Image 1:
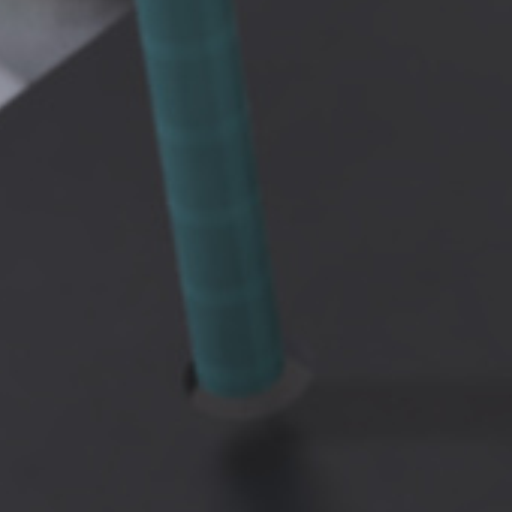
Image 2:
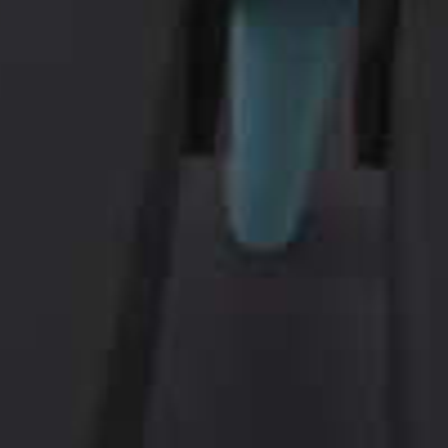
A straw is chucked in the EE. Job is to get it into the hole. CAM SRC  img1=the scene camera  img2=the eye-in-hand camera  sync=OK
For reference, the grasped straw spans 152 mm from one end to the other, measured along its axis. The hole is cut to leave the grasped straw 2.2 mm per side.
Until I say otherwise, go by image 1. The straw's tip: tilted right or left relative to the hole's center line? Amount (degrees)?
left, 2 degrees
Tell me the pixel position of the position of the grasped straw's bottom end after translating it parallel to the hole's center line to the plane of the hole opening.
(250, 413)
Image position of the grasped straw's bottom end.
(241, 368)
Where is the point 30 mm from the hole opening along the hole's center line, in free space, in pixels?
(203, 139)
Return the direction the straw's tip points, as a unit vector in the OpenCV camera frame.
[0.02, 0.85, 0.52]
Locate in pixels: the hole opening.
(248, 373)
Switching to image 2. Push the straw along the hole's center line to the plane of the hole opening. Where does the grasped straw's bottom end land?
(265, 220)
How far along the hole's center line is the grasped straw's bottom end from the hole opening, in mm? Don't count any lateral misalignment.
5.9 mm
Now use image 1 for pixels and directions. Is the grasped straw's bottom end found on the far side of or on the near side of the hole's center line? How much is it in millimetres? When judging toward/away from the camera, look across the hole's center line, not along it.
near side, 5.8 mm
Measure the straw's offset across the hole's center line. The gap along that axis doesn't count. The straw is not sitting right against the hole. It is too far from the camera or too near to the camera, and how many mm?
Too near to the camera, by 5.8 mm.
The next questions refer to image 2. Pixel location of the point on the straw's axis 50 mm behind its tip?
(275, 138)
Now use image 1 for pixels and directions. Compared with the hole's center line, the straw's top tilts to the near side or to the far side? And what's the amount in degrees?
far side, 1 degree
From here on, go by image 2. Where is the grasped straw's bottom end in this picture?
(265, 214)
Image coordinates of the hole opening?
(268, 173)
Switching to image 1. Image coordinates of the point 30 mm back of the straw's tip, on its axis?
(203, 123)
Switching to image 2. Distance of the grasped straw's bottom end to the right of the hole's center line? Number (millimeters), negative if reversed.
-0.2
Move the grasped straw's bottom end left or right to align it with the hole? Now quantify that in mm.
right, 0.2 mm
